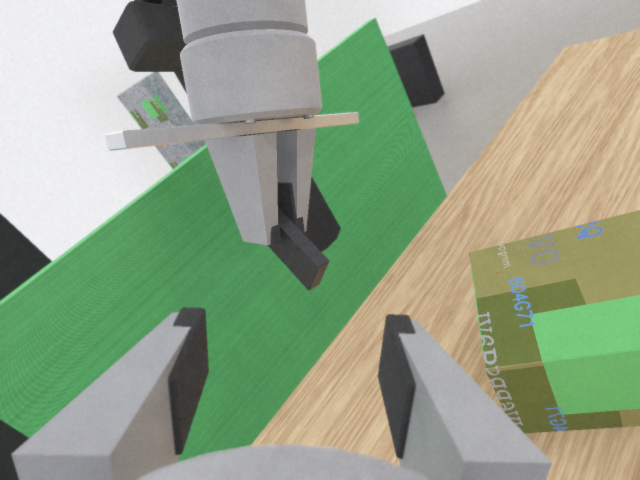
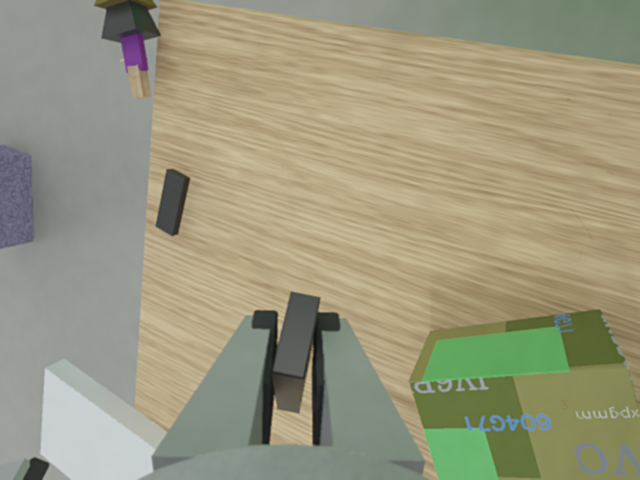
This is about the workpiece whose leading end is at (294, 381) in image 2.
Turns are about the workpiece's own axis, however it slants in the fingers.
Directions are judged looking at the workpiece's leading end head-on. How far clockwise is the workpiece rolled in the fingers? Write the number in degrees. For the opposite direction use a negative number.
-10
